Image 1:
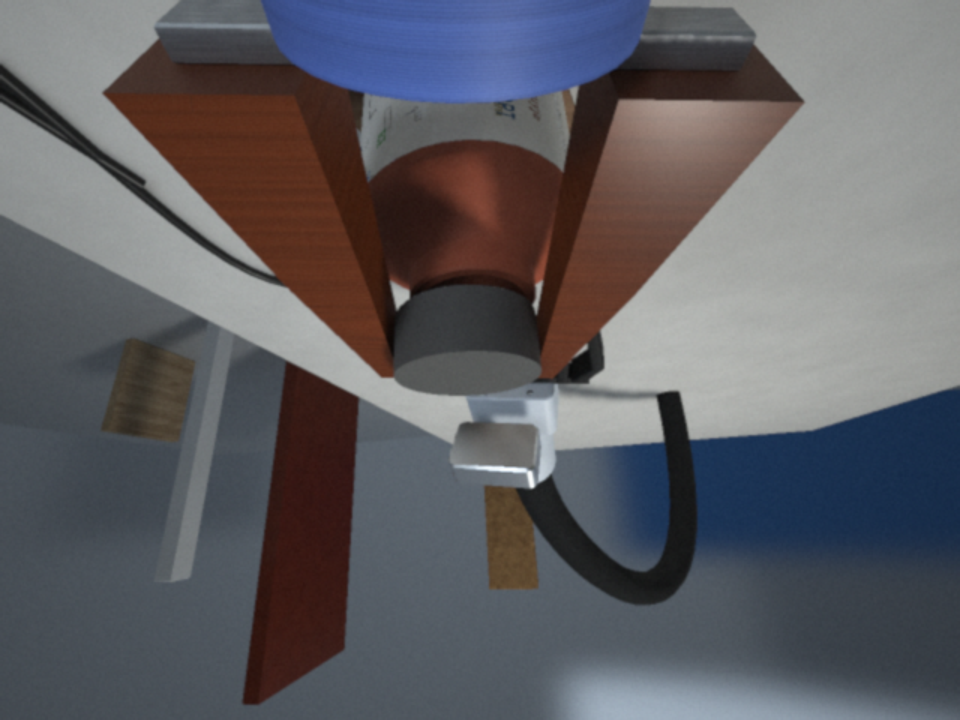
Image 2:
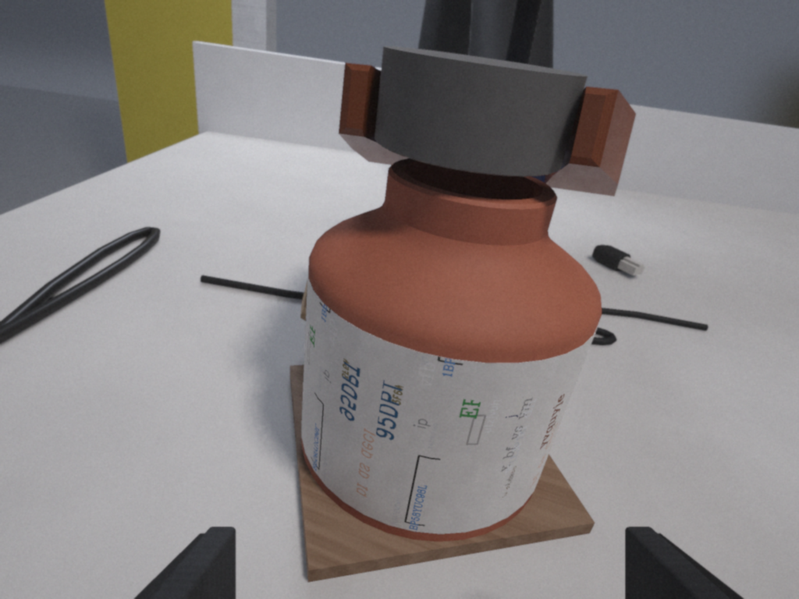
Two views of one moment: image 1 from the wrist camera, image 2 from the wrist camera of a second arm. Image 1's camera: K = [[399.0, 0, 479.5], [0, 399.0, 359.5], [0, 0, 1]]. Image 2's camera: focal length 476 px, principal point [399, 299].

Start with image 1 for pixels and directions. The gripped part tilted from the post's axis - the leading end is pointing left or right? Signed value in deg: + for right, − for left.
0.0
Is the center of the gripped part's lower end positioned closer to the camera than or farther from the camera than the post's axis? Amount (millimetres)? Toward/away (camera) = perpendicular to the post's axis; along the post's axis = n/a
Closer, 0.6 mm
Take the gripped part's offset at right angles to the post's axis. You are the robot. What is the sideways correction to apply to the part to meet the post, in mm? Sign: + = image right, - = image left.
+3.2 mm
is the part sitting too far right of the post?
no
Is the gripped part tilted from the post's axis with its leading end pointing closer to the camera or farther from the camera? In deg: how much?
Closer, 1.0°
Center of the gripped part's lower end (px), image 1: [465, 319]
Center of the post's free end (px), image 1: [473, 303]
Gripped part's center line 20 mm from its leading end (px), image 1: [467, 368]
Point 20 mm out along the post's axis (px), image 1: [475, 349]
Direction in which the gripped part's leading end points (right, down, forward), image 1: [-0.05, -0.94, 0.33]
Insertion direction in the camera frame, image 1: [-0.05, -0.94, 0.35]
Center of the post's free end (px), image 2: [472, 177]
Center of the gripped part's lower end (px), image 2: [467, 149]
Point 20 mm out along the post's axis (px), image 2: [487, 105]
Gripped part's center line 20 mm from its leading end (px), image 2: [481, 74]
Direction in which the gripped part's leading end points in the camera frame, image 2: [-0.12, 0.86, 0.49]
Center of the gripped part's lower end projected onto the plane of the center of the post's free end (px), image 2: [462, 175]
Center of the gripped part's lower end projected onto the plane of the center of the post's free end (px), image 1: [465, 302]
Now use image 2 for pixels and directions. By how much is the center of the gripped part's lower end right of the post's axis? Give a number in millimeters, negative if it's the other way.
-3.2
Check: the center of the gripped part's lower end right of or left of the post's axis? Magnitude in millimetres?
Left, 3.2 mm
